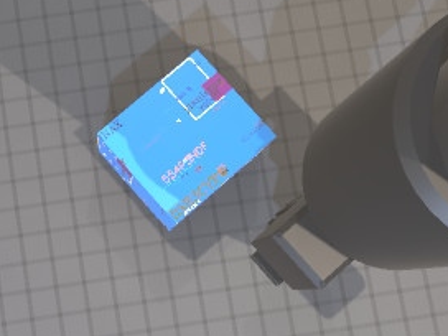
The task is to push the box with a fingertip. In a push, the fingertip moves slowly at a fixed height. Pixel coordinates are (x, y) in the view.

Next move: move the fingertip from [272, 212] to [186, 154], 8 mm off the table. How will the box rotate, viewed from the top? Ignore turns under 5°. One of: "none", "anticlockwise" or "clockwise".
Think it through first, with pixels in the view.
In the view, it goes mostly left.
The center of mass is at [182, 144]. Projected to the push's height, it's at [180, 148].
The push's line passes through the center of mass.
Pushing left, through the center of mass, slides it with almost no turn.
Answer: none
